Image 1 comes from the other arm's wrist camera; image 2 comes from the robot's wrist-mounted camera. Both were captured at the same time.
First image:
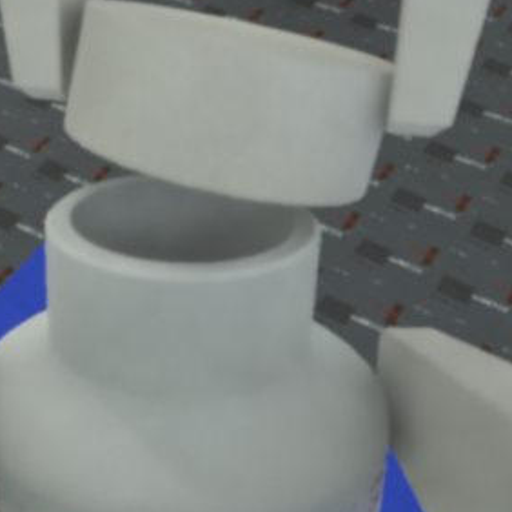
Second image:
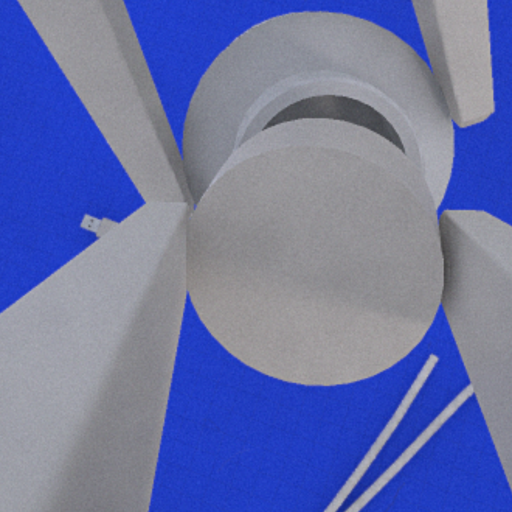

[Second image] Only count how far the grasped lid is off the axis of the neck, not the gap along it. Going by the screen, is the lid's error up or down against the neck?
The error is down on the screen.
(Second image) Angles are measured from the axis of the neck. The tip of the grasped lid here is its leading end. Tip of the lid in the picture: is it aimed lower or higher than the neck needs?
higher
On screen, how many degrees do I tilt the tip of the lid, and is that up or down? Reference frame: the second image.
8°, down
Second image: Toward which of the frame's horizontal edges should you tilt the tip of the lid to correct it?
Toward the bottom edge
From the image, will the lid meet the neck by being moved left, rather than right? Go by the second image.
No
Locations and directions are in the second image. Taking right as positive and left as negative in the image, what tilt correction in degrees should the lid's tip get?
-9°
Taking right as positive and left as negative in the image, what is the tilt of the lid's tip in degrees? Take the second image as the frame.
9°
